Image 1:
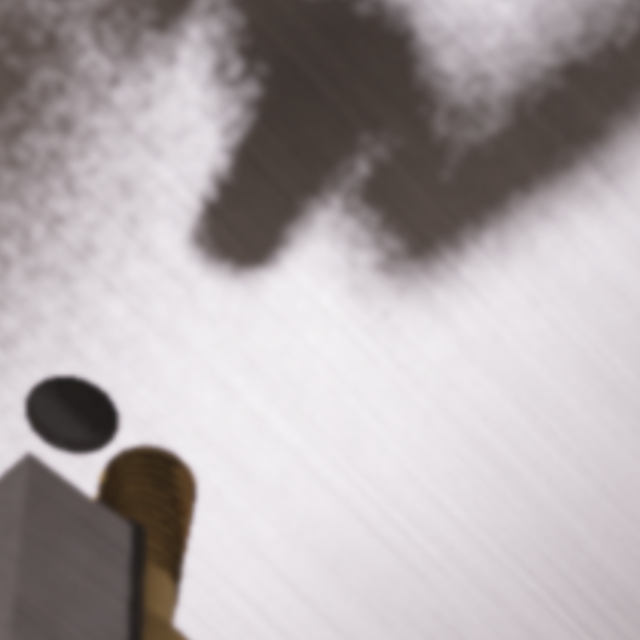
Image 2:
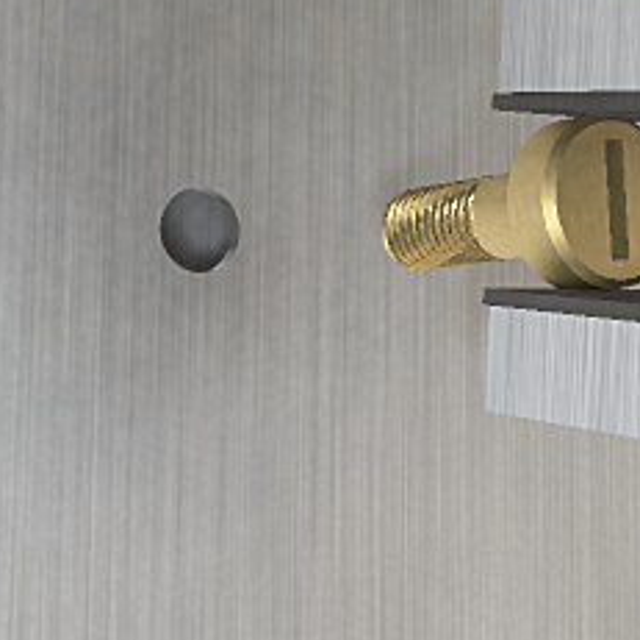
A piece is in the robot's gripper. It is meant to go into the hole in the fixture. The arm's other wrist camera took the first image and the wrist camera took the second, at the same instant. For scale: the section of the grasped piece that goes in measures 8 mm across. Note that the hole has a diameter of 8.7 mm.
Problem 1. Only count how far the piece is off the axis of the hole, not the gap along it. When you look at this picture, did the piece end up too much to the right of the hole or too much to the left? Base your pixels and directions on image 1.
right

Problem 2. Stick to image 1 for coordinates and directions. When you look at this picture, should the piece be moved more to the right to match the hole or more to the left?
left

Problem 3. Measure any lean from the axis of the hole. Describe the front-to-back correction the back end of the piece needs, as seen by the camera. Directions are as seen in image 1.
Leaning away from the camera

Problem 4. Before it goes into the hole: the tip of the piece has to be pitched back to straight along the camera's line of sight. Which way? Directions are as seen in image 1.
Toward the lens

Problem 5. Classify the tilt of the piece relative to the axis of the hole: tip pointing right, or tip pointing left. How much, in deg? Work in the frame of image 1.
Left, 3 deg

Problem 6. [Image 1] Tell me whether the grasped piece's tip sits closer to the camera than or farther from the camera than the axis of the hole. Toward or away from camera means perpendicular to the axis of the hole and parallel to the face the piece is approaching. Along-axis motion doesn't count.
Closer
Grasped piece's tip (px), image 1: [149, 483]
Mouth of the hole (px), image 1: [72, 415]
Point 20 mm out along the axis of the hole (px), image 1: [16, 561]
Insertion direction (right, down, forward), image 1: [0.21, -0.62, 0.75]
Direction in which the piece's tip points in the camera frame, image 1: [0.14, -0.57, 0.81]
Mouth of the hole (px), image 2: [200, 230]
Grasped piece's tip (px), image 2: [412, 230]
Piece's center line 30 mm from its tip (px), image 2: [612, 200]
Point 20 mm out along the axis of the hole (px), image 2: [284, 209]
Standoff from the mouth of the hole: 19.3 mm
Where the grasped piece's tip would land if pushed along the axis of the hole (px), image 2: [324, 247]
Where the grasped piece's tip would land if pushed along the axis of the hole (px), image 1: [195, 343]
